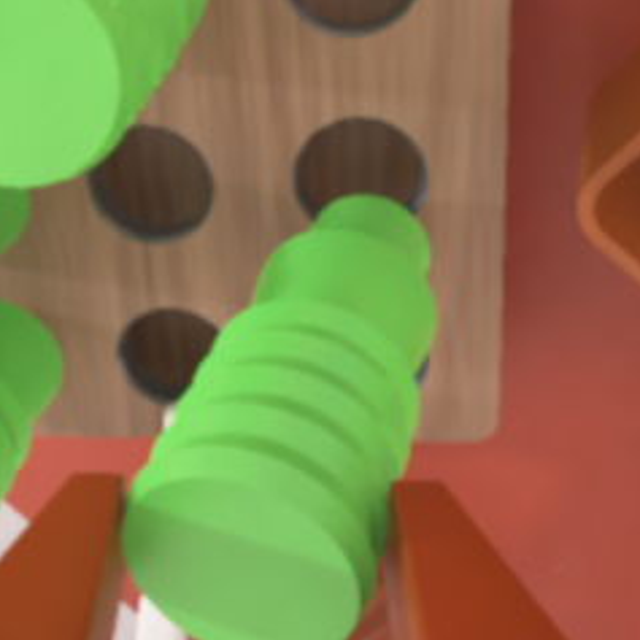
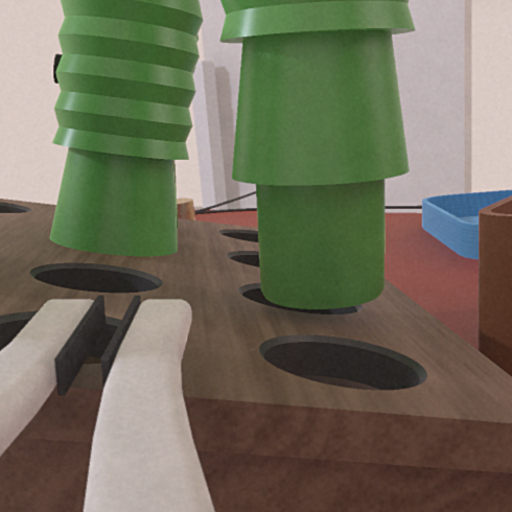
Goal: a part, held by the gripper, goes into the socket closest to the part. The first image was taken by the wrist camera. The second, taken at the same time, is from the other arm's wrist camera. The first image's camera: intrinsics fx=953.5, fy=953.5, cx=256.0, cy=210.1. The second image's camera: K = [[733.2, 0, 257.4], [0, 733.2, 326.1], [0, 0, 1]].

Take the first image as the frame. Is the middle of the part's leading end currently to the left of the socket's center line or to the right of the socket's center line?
right
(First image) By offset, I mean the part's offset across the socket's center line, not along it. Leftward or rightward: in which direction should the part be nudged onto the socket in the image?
Leftward
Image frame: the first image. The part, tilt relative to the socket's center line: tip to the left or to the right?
right
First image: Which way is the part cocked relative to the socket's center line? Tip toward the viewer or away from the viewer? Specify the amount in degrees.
toward, 3 degrees
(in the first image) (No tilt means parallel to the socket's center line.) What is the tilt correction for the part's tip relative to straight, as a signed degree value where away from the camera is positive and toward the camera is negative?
+3°
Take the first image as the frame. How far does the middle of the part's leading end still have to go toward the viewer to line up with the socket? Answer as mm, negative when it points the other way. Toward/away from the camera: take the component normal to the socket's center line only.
12.6
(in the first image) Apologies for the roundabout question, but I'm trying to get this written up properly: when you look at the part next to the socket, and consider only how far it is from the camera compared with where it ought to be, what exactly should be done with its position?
Move it closer to the camera
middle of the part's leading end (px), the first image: (370, 246)
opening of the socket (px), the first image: (359, 180)
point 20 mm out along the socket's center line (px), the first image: (356, 223)
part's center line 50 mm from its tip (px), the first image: (307, 400)
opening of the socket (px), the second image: (300, 297)
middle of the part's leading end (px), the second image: (322, 291)
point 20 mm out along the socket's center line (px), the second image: (313, 205)
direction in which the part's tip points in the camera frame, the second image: [0.05, 0.95, 0.32]
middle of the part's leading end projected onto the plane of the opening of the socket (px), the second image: (319, 313)
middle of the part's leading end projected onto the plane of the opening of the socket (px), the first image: (370, 237)
